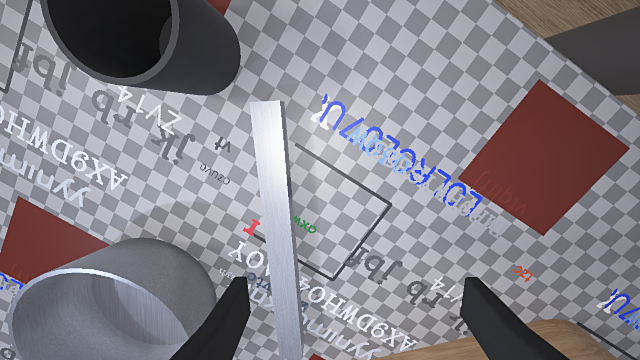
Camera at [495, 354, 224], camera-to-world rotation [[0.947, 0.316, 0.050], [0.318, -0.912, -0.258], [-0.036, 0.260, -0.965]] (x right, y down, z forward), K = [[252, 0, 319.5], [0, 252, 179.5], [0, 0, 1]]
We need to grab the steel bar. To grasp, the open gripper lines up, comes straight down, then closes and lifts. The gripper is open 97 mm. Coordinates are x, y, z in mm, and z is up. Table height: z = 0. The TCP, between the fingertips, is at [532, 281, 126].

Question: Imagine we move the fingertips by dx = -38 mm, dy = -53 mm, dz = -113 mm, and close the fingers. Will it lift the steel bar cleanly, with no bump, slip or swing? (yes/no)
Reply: yes

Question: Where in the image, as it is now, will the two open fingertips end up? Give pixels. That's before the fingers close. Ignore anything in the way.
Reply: [233, 243] and [336, 243]

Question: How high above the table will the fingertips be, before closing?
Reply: 13 mm

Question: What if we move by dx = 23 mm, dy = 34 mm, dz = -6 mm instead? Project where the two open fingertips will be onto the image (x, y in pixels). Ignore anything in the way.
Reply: [319, 242] and [539, 242]

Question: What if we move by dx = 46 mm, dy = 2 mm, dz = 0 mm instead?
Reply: [343, 320] and [556, 322]
